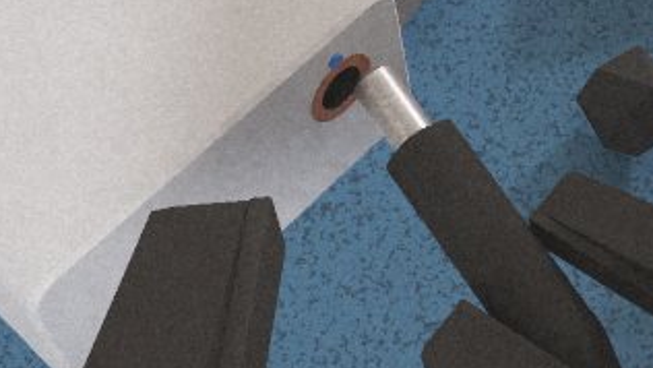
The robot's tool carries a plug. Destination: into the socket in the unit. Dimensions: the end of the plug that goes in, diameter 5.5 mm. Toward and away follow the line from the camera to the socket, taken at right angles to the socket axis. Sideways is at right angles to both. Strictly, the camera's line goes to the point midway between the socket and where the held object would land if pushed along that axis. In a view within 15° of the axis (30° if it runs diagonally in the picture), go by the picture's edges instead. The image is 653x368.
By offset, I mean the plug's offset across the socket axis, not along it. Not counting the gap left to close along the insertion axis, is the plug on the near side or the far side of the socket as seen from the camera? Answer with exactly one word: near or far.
far
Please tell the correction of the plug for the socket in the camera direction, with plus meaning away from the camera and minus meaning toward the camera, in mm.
-2.4 mm
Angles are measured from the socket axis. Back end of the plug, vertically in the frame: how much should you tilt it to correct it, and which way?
15°, up
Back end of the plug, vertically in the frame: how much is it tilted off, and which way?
15°, down
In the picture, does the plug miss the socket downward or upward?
It misses upward in the picture.
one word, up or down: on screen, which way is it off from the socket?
up
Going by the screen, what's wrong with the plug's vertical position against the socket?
It's high
